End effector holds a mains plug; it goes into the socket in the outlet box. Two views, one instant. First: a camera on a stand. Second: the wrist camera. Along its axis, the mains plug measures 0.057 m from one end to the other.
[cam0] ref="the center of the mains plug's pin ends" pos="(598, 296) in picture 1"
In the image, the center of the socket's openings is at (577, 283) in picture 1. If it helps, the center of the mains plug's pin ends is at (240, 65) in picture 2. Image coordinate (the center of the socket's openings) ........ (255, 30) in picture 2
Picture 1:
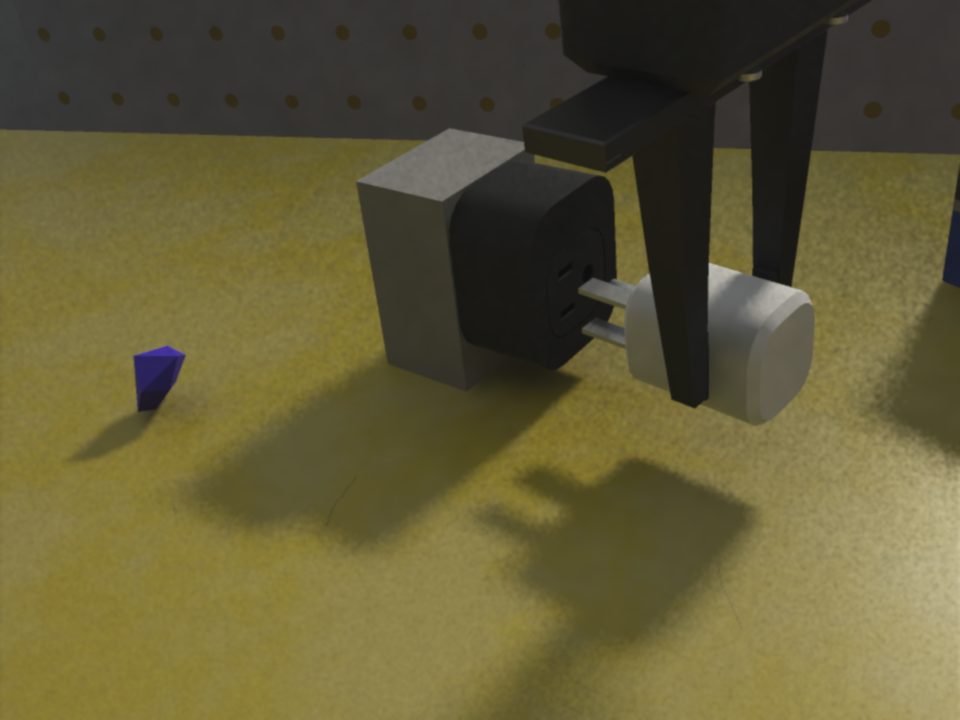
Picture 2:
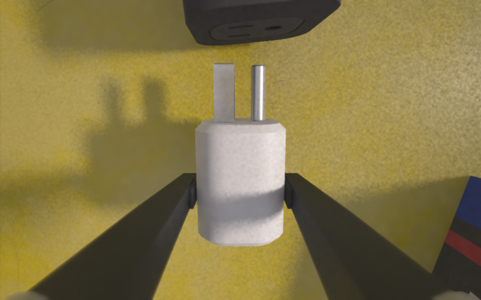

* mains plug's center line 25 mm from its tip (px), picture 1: (675, 323)
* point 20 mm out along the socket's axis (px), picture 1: (639, 299)
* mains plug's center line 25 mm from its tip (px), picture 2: (240, 140)
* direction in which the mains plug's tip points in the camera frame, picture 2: [0.00, -0.98, -0.19]
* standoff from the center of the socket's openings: 11 mm
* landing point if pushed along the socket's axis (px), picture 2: (237, 31)
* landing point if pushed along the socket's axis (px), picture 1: (565, 287)
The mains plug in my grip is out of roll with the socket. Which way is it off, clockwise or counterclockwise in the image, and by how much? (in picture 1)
Counterclockwise, by 2°.
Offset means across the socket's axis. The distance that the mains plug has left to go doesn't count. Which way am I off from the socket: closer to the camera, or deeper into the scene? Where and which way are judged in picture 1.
Closer to the camera.
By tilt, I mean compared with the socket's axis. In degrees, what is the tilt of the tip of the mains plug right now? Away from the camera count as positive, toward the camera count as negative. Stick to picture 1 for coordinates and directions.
+5°
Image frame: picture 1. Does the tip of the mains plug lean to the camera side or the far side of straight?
It leans to the far side, by 5°.
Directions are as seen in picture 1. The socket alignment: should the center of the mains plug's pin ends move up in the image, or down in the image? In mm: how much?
2 mm up
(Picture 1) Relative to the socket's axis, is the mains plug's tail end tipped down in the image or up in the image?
down
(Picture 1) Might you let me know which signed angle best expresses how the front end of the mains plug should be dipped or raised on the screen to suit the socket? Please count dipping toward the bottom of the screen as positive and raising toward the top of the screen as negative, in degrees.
+3°
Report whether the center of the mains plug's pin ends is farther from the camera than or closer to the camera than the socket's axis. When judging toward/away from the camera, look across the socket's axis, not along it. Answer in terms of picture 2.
closer
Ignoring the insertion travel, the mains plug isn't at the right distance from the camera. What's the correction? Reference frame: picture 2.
Move it farther from the camera.
